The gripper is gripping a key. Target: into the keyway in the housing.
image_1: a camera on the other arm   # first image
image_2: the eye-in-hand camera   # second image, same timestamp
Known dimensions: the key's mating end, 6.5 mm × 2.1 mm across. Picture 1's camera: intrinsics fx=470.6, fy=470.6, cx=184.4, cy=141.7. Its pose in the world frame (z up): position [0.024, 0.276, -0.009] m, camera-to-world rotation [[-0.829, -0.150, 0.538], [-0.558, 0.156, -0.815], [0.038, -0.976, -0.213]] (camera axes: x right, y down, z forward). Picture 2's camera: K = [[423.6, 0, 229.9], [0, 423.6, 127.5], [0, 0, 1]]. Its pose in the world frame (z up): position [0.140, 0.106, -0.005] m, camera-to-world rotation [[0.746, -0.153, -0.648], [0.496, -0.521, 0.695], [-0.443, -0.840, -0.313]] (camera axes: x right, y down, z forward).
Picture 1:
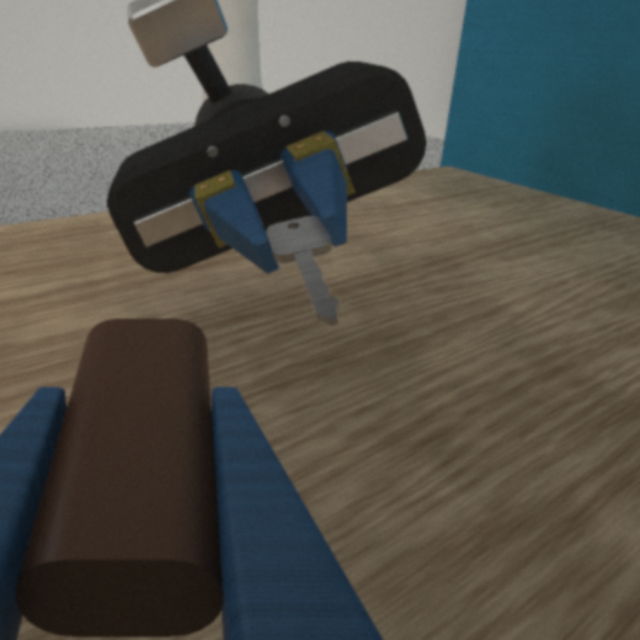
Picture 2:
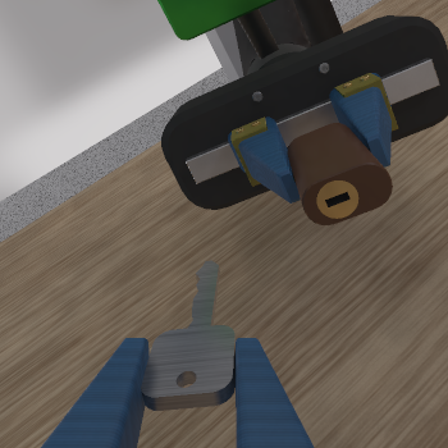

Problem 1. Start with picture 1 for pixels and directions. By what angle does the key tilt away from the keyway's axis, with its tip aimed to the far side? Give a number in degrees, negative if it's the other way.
2.1
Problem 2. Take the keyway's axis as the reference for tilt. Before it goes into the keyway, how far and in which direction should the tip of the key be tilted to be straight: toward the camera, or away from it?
2.1° toward the camera
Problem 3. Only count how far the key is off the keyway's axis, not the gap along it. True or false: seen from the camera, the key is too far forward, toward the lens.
False
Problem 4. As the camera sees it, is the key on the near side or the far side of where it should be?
the far side
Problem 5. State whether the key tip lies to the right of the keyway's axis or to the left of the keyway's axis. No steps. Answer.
Right
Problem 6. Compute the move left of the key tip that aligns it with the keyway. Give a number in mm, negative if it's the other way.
40.9
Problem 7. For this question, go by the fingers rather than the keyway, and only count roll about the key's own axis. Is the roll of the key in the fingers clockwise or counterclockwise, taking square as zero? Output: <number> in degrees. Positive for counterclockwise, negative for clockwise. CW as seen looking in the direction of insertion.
8.7
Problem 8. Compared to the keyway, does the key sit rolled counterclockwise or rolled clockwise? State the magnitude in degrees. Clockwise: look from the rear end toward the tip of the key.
Clockwise, 15.2 deg
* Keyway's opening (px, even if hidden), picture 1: [160, 346]
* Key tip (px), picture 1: [333, 321]
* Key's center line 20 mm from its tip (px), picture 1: [312, 272]
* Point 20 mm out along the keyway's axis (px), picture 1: [164, 292]
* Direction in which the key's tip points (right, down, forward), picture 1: [0.00, 0.34, -0.94]
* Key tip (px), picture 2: [209, 264]
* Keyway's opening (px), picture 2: [337, 199]
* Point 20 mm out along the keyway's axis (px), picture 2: [354, 233]
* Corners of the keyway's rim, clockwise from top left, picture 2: [324, 200], [347, 191], [350, 199], [328, 207]
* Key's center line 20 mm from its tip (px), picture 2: [201, 307]
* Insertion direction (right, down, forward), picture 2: [0.03, -0.26, 0.96]
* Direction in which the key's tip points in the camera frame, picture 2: [0.05, -0.23, 0.97]
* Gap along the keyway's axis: 8.7 mm
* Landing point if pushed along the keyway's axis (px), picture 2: [211, 248]
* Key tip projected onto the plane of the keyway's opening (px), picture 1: [345, 347]
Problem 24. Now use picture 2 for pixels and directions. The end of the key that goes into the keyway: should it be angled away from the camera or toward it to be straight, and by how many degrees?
Toward the camera, 2.0°
